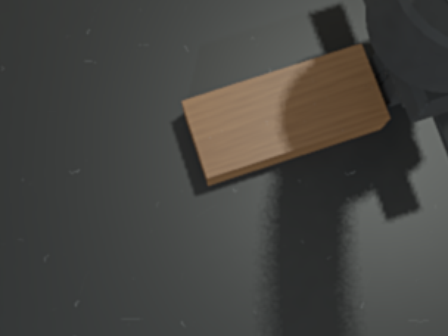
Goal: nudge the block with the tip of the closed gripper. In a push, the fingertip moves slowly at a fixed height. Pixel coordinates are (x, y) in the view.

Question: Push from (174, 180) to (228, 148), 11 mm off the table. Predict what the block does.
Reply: It slides along with almost no turn.
